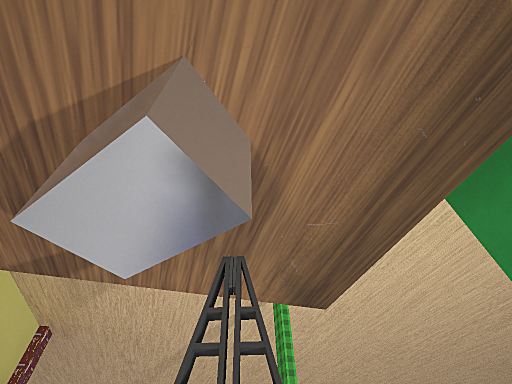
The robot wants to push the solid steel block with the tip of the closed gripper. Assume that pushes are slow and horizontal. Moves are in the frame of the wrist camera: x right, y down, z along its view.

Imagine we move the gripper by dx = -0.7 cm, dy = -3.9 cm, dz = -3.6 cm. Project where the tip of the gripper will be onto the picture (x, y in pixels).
(207, 178)

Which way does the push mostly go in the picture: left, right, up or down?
up

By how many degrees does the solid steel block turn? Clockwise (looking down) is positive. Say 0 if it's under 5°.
-31
